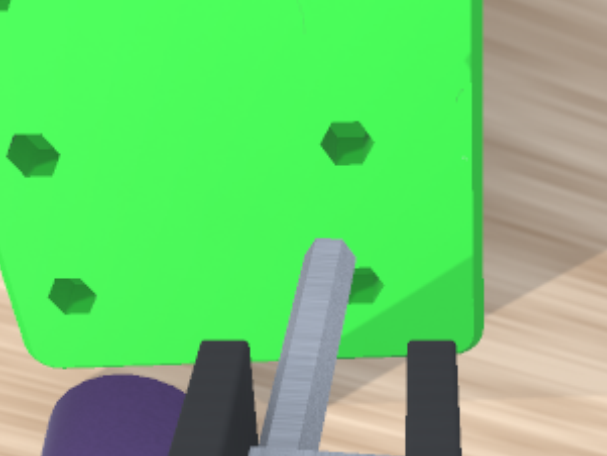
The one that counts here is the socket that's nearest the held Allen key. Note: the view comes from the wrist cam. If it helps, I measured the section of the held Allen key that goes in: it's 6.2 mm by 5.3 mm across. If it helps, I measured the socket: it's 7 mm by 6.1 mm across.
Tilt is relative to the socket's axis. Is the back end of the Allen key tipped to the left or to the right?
left

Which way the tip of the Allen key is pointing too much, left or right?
It points too much to the right.

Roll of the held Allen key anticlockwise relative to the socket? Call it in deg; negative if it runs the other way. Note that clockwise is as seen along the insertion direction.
-2.2

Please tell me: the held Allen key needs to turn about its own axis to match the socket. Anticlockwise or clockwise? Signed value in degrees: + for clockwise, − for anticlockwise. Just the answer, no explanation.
-2.2

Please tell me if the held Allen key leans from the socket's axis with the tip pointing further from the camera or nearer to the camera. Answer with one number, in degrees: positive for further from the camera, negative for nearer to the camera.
-5.8

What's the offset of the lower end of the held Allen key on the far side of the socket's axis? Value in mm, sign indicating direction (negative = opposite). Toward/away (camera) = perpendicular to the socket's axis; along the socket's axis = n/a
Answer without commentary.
3.9

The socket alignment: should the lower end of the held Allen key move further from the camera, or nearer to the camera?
Nearer

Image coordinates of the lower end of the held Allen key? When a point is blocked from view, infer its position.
[330, 254]

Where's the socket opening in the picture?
[347, 143]

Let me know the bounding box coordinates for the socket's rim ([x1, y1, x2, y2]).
[321, 121, 373, 165]

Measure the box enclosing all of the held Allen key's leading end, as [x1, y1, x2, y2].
[306, 236, 355, 272]

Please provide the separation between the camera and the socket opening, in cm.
16.1 cm

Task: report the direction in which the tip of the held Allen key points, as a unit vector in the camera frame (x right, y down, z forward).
[0.09, -0.73, 0.67]

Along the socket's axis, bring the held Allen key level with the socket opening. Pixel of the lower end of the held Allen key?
[337, 170]
